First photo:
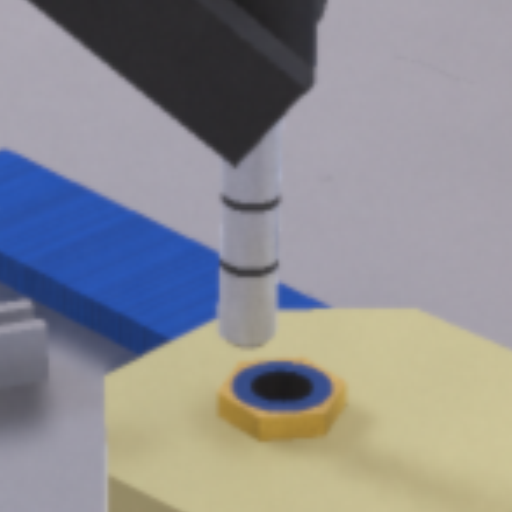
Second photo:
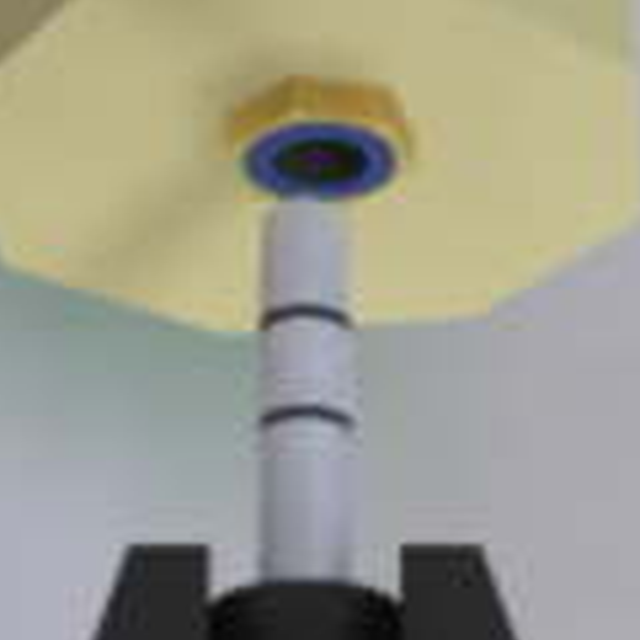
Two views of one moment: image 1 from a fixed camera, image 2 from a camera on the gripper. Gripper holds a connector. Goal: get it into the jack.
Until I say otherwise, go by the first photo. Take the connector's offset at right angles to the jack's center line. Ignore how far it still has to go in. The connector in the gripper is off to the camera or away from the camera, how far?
To the camera, 1 mm.

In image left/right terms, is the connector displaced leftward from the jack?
Yes
